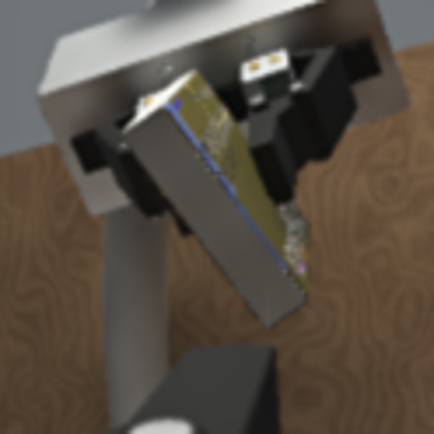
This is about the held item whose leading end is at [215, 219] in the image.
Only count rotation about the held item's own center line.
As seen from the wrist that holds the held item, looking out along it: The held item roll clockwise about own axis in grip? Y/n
yes
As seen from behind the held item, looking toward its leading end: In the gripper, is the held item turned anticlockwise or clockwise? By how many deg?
17° clockwise
